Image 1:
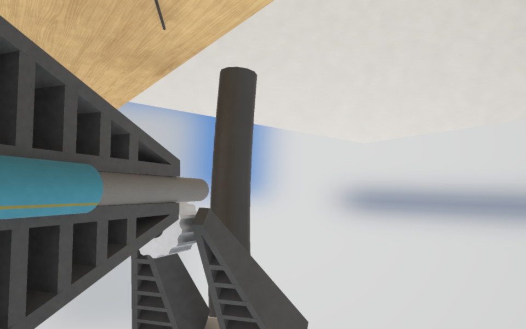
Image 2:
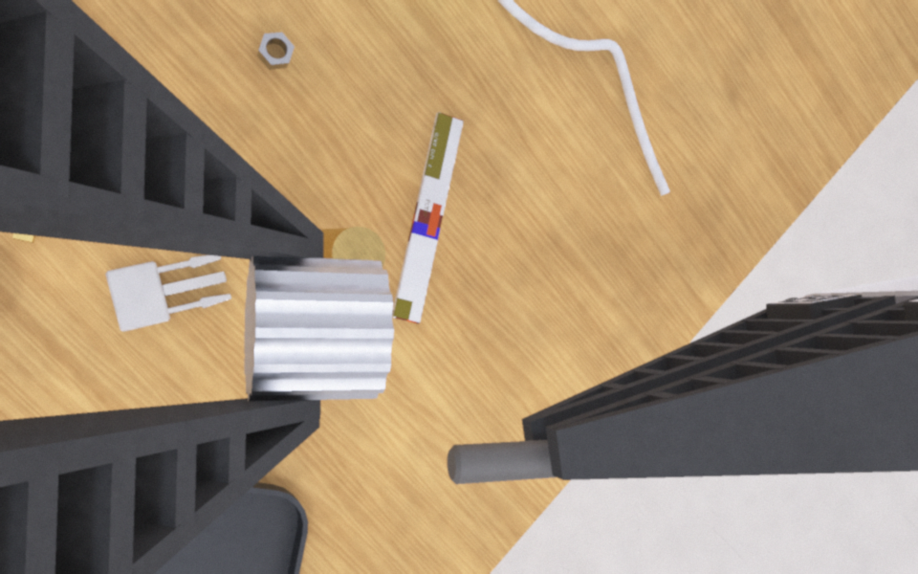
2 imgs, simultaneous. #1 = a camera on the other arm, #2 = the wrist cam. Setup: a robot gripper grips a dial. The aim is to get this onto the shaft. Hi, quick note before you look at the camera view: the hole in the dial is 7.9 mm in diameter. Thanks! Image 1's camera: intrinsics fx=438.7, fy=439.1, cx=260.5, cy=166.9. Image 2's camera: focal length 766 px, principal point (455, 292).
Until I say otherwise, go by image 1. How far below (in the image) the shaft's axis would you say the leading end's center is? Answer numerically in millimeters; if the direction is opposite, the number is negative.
12.4
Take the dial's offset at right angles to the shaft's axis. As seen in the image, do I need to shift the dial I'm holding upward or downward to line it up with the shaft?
upward
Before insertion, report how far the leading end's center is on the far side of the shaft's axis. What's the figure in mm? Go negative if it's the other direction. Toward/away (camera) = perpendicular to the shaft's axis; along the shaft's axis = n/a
28.2
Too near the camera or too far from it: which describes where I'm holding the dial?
Too far from it.
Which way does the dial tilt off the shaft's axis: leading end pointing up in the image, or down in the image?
Up
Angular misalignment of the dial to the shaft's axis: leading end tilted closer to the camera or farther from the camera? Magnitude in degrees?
Closer, 1.0°
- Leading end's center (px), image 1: (154, 228)
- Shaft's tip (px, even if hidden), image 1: (199, 189)
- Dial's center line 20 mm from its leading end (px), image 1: (177, 225)
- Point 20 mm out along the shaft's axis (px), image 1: (220, 190)
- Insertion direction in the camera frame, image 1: [-0.27, -0.05, -0.96]
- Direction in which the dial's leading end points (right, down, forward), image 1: [-0.26, -0.08, -0.96]
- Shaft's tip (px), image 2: (451, 464)
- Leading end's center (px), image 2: (376, 329)
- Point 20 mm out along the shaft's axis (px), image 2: (349, 470)
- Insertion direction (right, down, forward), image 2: [0.95, 0.01, 0.30]
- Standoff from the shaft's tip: 18.3 mm
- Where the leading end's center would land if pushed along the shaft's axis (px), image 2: (477, 328)
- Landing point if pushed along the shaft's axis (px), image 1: (128, 232)
